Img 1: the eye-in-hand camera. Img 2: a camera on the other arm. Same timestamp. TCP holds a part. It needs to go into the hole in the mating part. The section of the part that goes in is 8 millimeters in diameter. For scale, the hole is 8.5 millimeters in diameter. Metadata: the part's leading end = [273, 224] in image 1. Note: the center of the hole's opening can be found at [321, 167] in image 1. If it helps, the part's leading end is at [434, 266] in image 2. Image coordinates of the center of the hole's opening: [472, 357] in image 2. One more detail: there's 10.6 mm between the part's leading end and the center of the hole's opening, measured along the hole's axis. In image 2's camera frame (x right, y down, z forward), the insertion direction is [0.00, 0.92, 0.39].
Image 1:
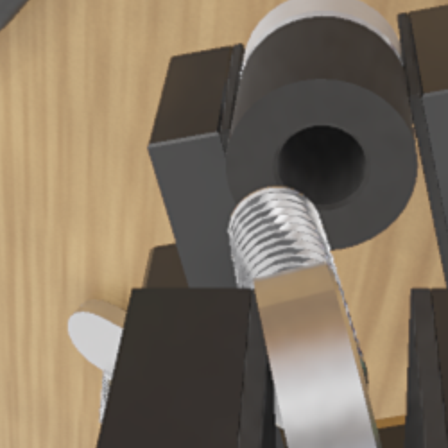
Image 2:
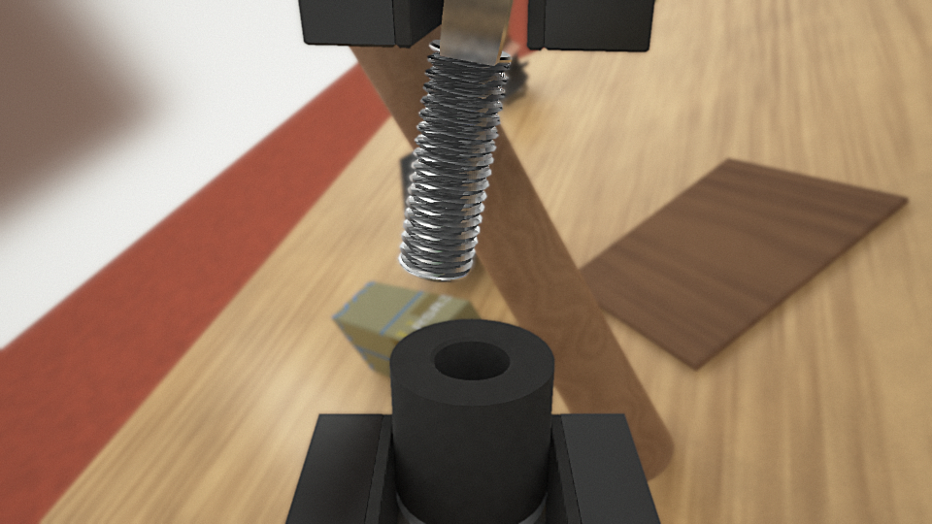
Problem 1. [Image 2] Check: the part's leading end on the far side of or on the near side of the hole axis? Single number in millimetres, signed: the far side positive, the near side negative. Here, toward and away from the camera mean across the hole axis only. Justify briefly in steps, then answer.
Image 2: tip at [434, 266], hole at [472, 357]
Image 1: tip at [273, 224], hole at [321, 167]
Let g be the gap along the axis, d the offset away from image 2's camera, and s the offset to the right in image 2
s ≈ -4.0 mm
In image 2 it looks 9.5 mm out along the axis: 0.86 g + 0.52 d + 0.02 s = 9.5
In image 1 it looks 5.0 mm out along the axis: 0.46 g - 0.86 d - 0.21 s = 5.0
Solving: g = 10.6 mm, d = 0.8 mm
Final answer: 0.8
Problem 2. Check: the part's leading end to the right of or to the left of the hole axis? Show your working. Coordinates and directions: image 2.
Tip at [434, 266], hole at [472, 357]
Gap along the axis ≈ 10.6 mm
Pushed straight in, it lands at [436, 353]
Its miss has a component of 35.6 px left
Scale that way ≈ 9.0 px/mm
Offset = 35.6 / 9.0 = 4.0 mm
Final answer: left
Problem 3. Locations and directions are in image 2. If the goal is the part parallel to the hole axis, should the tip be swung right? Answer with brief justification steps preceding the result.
Tip at [434, 266]
20 mm back along its center line: [467, 74]
If it were straight, that would be at [430, 69]
The difference has a component of 36.7 px right
At about 10.76 px/mm, that's 36.7 / 10.76 = 3.4 mm
Its tail end leans asin(3.4 / 20) = 10° that way, so its tip points left
Final answer: yes
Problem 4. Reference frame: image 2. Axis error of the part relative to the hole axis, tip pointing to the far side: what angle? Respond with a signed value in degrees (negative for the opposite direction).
3
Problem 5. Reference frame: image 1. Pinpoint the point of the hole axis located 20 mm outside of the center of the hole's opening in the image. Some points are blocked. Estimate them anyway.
[319, 286]
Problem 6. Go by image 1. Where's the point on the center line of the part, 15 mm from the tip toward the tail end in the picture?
[299, 327]
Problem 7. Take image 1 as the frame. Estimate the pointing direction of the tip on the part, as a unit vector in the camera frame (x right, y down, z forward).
[-0.18, -0.34, 0.92]
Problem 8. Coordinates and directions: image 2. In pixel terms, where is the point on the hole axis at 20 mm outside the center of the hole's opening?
[472, 181]
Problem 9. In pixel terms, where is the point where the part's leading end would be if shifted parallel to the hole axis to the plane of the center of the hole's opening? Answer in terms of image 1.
[278, 167]
